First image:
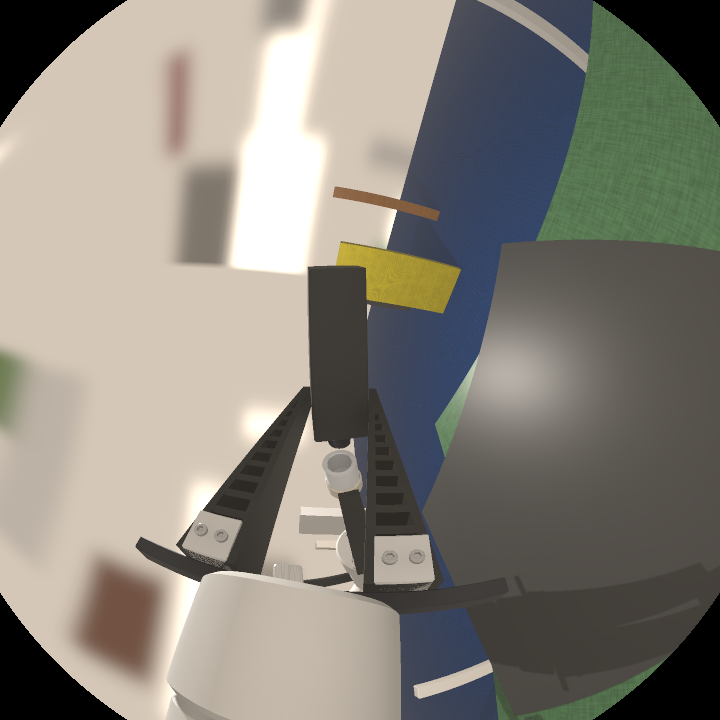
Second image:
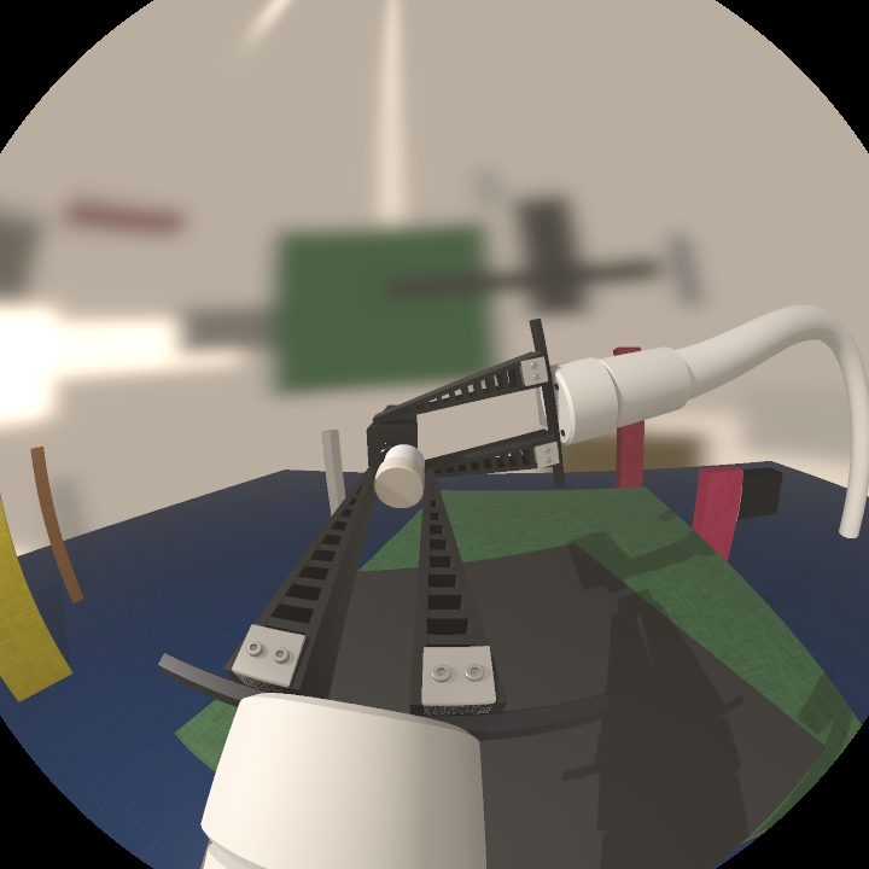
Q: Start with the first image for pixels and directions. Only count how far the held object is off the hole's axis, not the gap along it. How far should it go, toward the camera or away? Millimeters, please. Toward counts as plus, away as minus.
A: +10.3 mm

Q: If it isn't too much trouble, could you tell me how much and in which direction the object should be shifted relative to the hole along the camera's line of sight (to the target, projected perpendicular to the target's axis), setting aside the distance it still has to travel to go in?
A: 10.3 mm toward the camera

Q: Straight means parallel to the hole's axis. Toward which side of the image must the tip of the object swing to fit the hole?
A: Right

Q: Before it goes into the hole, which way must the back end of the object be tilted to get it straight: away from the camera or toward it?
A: The back end must be tilted 3° toward the camera.

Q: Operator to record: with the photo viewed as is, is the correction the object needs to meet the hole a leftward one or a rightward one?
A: Leftward
